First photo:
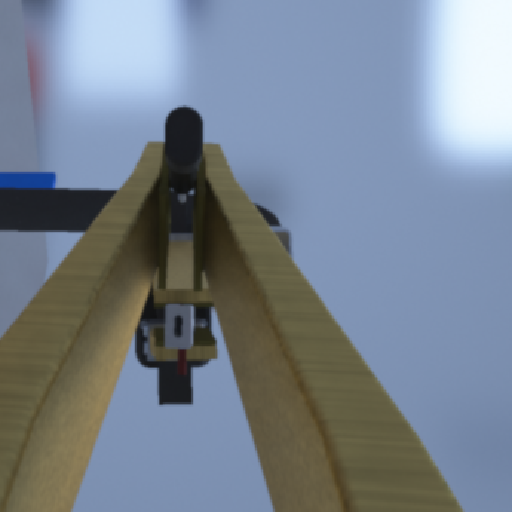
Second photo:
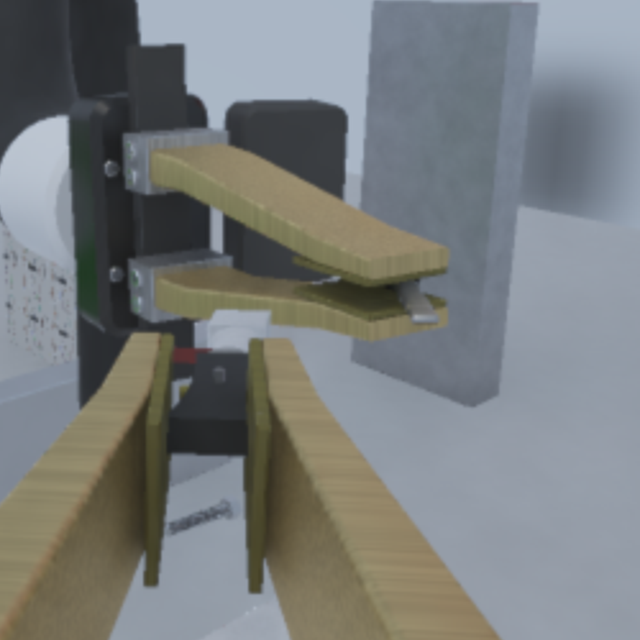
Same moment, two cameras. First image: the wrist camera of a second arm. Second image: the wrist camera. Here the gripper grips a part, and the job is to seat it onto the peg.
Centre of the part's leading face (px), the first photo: (178, 326)
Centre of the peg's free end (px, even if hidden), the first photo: (182, 193)
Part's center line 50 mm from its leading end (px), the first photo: (187, 319)
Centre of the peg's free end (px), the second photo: (425, 320)
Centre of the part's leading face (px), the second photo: (242, 328)
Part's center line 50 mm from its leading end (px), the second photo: (213, 411)
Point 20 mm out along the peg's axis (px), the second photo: (445, 354)
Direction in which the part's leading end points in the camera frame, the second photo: [0.17, -0.13, 0.98]
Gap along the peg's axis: 3.8 mm
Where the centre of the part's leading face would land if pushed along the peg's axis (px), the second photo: (243, 322)
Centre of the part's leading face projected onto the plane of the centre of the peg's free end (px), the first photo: (178, 328)
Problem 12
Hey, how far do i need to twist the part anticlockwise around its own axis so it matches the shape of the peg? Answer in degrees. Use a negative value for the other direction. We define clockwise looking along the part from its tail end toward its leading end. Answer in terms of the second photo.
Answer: +0.3
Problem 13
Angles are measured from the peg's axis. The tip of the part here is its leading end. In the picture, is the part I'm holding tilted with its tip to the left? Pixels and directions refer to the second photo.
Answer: No
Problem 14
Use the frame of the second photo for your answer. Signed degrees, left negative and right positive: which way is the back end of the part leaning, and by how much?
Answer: -2.1°
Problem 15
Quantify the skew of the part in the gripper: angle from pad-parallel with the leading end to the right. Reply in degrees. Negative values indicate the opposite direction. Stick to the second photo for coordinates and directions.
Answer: +5.9
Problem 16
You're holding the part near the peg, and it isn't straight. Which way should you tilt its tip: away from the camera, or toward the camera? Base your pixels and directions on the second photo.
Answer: toward
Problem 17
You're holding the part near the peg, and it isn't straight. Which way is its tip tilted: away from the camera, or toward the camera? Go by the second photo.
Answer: away
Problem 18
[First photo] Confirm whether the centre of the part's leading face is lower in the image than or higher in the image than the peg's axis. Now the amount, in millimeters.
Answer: Lower, 34.3 mm
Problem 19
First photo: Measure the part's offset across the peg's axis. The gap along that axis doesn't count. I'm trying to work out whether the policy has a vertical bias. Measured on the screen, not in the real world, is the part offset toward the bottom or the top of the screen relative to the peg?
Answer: Bottom
